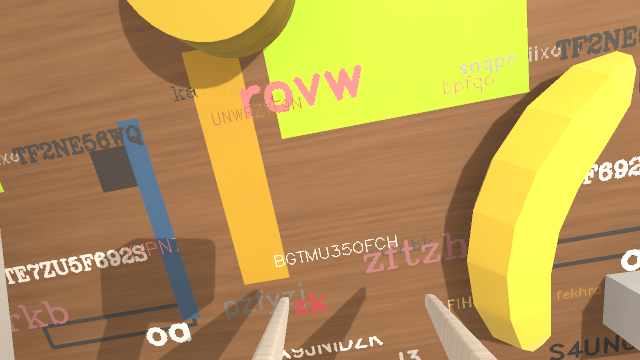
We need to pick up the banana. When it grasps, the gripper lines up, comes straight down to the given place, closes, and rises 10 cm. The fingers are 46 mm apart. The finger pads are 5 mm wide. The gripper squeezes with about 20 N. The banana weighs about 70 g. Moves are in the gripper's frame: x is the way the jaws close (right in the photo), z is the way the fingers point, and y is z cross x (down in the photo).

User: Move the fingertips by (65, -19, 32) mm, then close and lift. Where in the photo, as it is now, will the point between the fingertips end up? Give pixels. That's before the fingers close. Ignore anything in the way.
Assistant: (500, 212)

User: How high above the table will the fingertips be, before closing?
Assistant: 8 mm

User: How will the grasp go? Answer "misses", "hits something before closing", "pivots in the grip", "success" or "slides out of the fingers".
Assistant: success

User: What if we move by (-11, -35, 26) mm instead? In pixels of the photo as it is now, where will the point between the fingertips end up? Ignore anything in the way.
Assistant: (322, 184)

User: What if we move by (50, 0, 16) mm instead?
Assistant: (480, 273)
